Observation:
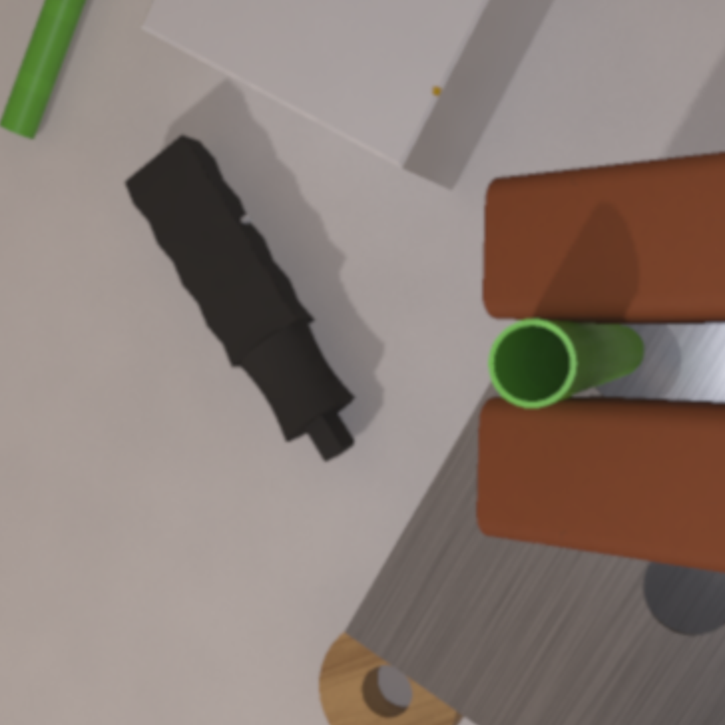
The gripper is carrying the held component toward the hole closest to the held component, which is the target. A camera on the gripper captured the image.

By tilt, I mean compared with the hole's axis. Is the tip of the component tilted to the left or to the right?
The tip is tilted to the left.

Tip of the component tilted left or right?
Left

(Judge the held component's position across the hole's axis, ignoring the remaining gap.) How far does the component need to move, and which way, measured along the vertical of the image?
1.3 mm toward the bottom

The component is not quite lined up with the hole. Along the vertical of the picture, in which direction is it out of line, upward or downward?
Upward

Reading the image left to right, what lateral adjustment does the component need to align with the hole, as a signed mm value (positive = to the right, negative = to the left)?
+1.8 mm

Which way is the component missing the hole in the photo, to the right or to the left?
It's missing it to the left.

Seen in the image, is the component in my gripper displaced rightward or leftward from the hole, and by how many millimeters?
Leftward, 1.8 mm
